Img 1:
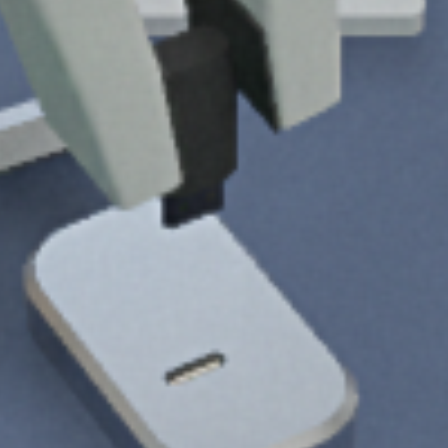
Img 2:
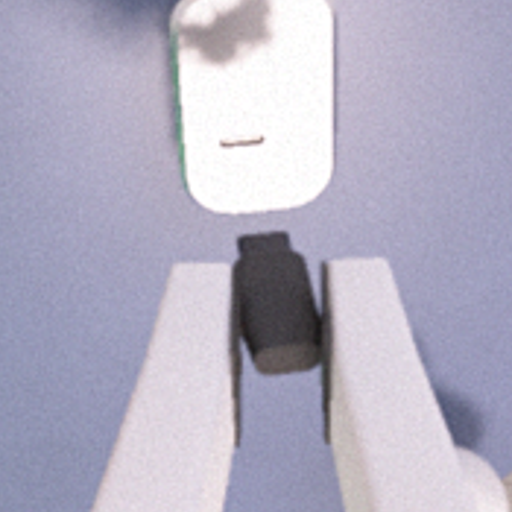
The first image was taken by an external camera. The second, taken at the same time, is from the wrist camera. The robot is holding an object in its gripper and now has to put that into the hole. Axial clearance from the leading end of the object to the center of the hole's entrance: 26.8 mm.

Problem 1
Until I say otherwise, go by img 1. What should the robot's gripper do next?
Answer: It's lined up and straight, so push it straight in.
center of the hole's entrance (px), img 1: [195, 368]
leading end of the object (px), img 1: [192, 215]
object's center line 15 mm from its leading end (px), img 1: [190, 123]
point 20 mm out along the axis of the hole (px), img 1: [193, 255]
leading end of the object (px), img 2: [262, 237]
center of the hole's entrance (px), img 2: [242, 141]
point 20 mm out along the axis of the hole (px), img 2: [256, 211]
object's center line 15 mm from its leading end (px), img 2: [276, 302]
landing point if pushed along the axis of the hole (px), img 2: [242, 141]
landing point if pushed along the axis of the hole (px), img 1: [194, 368]
